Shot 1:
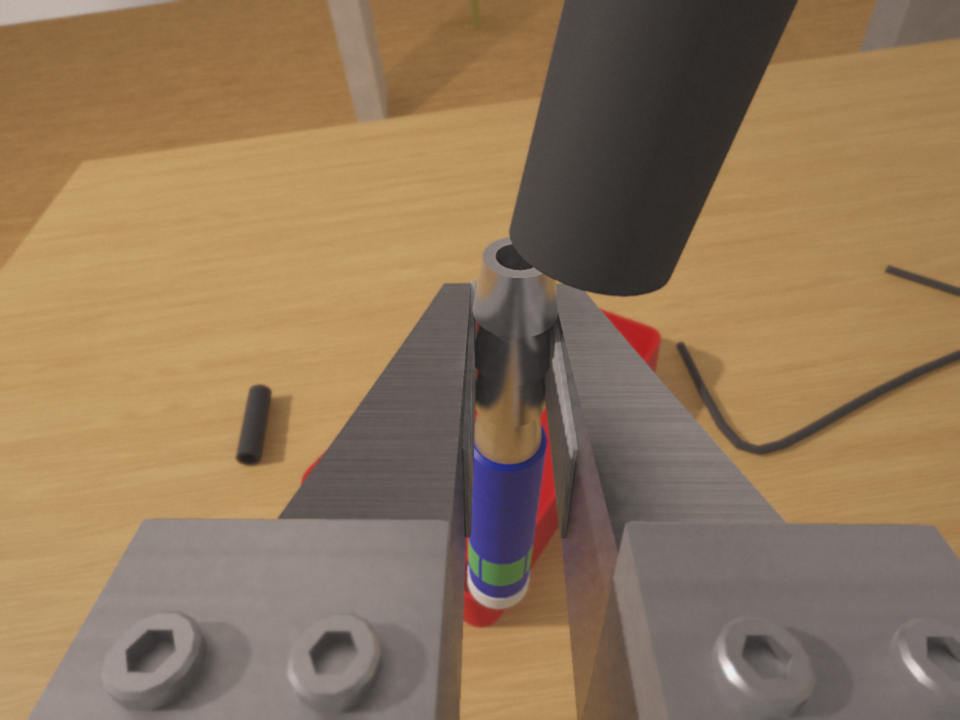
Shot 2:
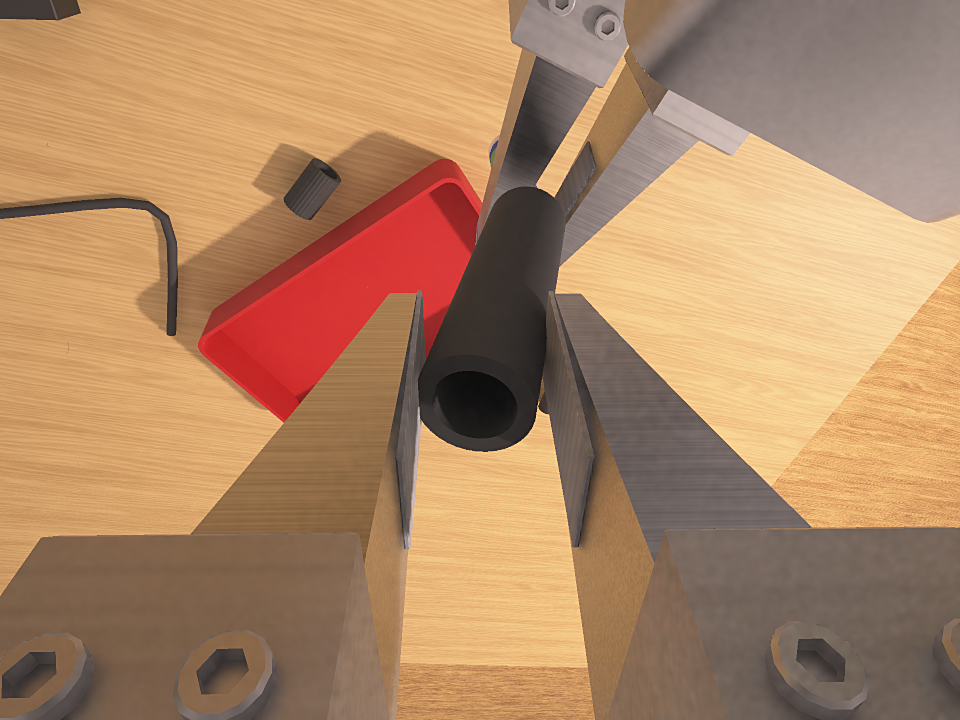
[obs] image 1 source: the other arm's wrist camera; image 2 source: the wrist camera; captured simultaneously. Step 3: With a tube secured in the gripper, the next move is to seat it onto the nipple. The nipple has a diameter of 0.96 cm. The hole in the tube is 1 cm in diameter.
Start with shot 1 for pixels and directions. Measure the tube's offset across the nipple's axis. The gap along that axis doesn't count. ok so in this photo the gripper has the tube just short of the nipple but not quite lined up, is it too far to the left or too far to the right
too far to the right
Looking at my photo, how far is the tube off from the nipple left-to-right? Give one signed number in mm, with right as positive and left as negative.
+6.5 mm
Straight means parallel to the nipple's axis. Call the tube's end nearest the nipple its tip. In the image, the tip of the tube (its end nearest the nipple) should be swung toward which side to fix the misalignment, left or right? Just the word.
right
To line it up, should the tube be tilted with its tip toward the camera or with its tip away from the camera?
Tilt it 6° with its tip away from the camera.
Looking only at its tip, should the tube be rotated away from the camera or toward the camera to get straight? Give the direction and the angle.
Away from the camera, 6°
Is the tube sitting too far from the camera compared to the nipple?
No
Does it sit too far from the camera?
No.
